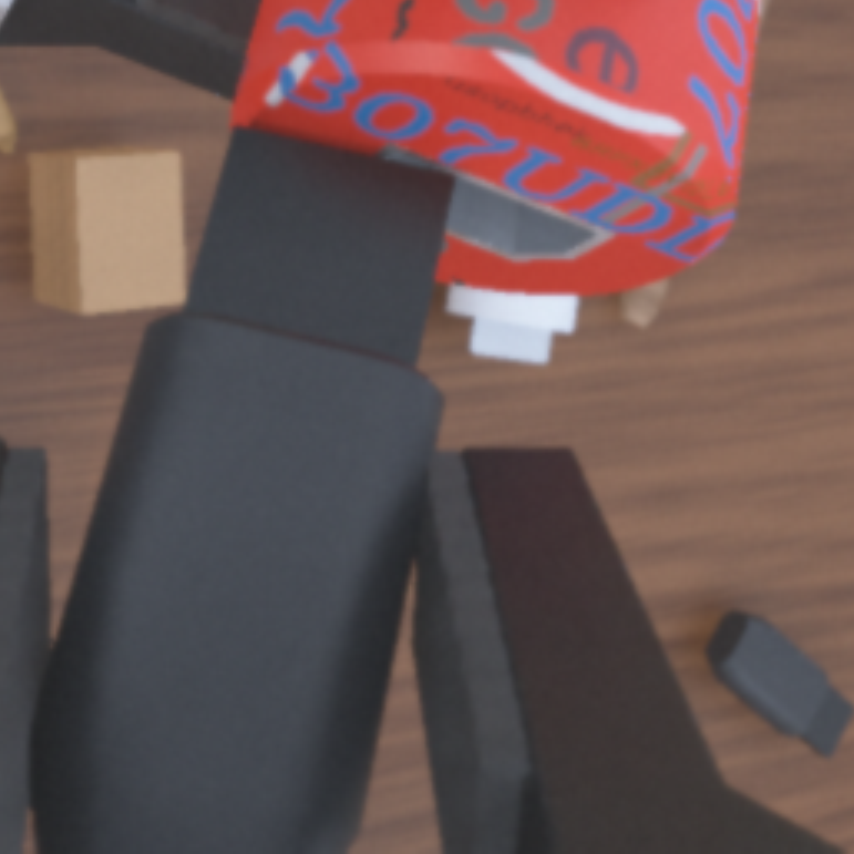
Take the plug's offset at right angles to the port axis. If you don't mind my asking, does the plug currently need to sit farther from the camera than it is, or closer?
farther

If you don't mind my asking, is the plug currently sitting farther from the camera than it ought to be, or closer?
closer

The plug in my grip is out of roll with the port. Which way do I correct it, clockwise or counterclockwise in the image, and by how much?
Clockwise, by 20°.

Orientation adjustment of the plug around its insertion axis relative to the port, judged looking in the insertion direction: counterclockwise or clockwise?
clockwise

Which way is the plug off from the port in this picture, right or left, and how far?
Left, 9.0 mm
